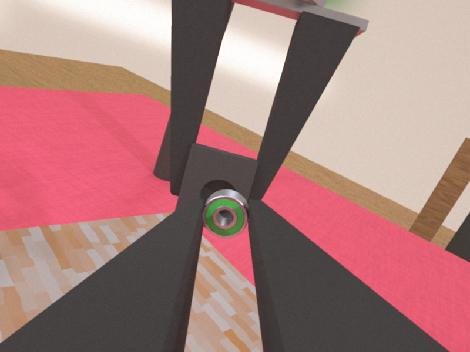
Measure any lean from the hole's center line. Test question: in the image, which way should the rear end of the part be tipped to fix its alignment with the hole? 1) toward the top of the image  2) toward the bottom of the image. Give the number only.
1
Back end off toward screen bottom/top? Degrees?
Toward screen bottom, 7.5°
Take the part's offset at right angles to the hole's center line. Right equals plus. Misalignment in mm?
5.7 mm
